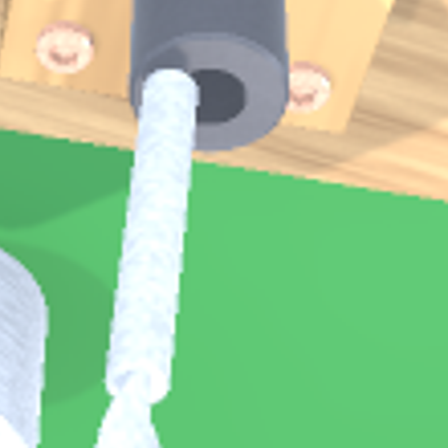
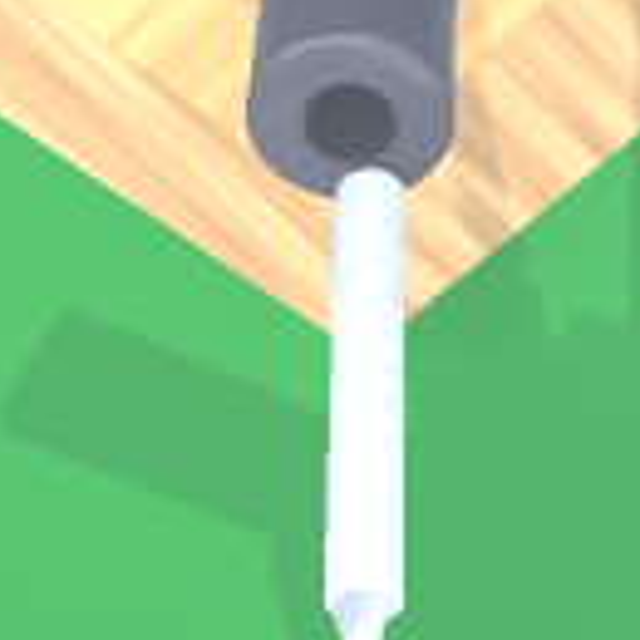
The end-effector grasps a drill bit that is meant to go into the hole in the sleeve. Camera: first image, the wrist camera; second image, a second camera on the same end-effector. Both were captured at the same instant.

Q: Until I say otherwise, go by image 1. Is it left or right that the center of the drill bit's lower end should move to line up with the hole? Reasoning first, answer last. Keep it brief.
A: Leading end at (171, 87), hole at (209, 97)
Gap along the axis ≈ 1.7 mm
Pushed straight in, it lands at (171, 72)
Its miss has a component of 38.1 px left
Scale that way ≈ 13.32 px/mm
Offset = 38.1 / 13.32 = 2.9 mm
So: right
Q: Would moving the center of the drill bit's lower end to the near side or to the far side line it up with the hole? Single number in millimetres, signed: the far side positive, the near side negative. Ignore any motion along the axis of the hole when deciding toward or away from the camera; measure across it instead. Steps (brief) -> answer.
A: Image 1: leading end at (171, 87), hole at (209, 97)
Image 2: leading end at (370, 190), hole at (349, 123)
Let g be the gap along the axis, d the offset away from image 1's camera, and s the offset to the right in image 1
s ≈ -2.9 mm
In image 1 it looks -0.7 mm out along the axis: 0.67 g + 0.74 d + 0.01 s = -0.7
In image 2 it looks 3.8 mm out along the axis: 0.61 g - 0.72 d - 0.34 s = 3.8
Solving: g = 1.7 mm, d = -2.5 mm
So: 2.5
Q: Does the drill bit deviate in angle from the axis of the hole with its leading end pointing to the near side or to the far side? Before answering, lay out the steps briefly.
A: Leading end at (171, 87)
30 mm back along its center line: (136, 386)
If it were straight, that would be at (165, 405)
The difference has a component of 17.9 px to the near side
At about 10.22 px/mm, that's 17.9 / 10.22 = 1.8 mm
Its tail end leans asin(1.8 / 30) = 3° that way, so its leading end points to the far side
So: far side
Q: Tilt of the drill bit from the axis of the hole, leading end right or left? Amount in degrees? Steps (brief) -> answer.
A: Leading end at (171, 87)
30 mm back along its center line: (136, 386)
If it were straight, that would be at (165, 405)
The difference has a component of 29.1 px left
At about 16.0 px/mm, that's 29.1 / 16.0 = 1.8 mm
Its tail end leans asin(1.8 / 30) = 3° that way, so its leading end points right
So: 3° right
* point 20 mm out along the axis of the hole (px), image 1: (210, 294)
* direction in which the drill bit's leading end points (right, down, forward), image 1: [0.07, -0.63, 0.77]
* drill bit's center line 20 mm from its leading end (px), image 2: (366, 451)
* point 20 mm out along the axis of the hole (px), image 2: (333, 358)
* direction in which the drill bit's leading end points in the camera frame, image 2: [-0.01, -0.73, 0.68]
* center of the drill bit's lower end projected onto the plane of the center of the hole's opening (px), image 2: (372, 172)
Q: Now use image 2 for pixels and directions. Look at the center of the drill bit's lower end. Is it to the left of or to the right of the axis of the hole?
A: right
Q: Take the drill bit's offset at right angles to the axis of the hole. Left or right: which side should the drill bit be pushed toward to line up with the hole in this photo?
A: left
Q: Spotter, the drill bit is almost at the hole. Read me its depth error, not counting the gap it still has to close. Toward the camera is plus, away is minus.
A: -3.5 mm
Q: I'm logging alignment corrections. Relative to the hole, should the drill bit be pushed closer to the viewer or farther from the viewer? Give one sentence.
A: It should be pushed closer to the viewer.
